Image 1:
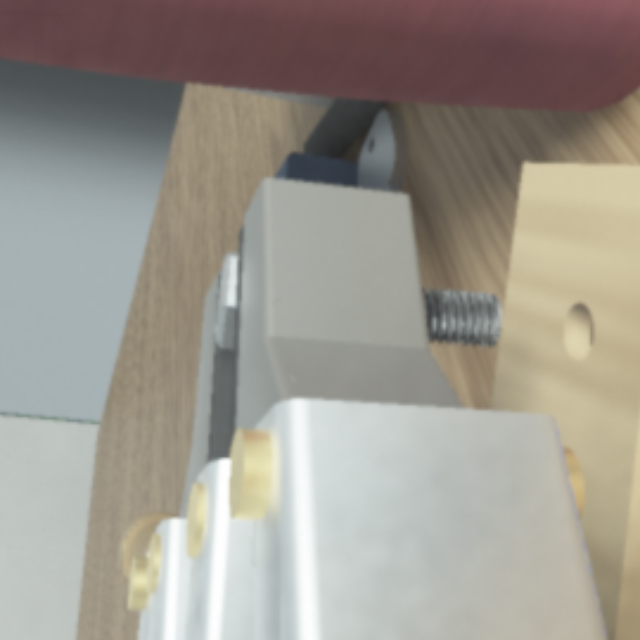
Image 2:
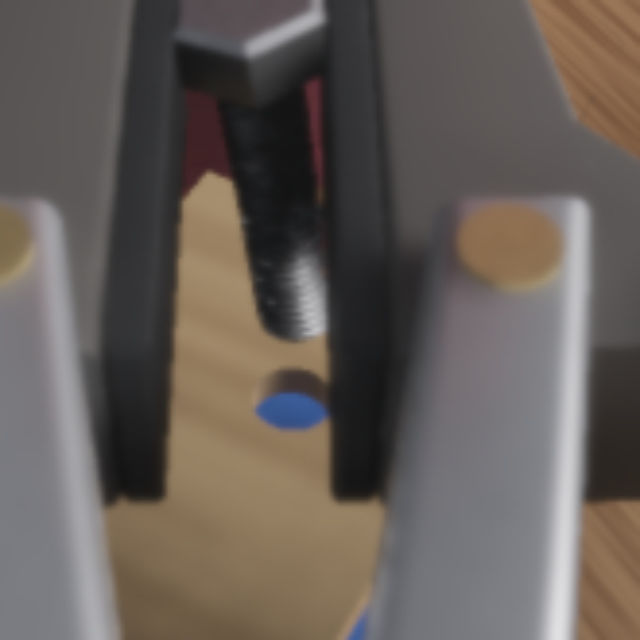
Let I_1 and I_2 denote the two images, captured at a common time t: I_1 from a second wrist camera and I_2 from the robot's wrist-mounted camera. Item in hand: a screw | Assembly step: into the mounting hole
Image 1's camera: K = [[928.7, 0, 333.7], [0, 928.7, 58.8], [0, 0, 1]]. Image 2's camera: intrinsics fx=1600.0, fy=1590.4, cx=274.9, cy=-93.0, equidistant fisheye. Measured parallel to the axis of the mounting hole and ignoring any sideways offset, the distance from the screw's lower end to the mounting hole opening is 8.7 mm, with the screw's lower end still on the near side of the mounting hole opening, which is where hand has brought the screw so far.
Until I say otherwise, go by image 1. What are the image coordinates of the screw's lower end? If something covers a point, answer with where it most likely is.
(494, 320)

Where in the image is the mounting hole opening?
(578, 331)

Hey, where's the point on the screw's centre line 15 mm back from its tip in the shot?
(333, 307)

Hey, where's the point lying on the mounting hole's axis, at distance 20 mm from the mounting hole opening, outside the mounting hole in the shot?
(380, 304)

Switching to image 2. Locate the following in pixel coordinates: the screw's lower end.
(297, 314)

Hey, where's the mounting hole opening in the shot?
(292, 398)

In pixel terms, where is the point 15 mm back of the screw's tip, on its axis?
(268, 139)

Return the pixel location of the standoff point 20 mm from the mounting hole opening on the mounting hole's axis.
(309, 187)

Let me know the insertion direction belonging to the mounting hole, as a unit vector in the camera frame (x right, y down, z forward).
[-0.04, 0.82, 0.57]

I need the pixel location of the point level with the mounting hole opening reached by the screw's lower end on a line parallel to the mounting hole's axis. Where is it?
(290, 398)

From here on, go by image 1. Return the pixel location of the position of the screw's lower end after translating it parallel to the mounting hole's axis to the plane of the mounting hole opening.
(577, 331)

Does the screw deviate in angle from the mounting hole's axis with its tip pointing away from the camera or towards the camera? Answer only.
towards

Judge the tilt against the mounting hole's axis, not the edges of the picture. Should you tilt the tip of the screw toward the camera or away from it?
away

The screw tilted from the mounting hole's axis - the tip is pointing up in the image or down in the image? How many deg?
3 degrees up

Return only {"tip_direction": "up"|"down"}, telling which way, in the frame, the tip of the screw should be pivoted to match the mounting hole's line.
{"tip_direction": "down"}
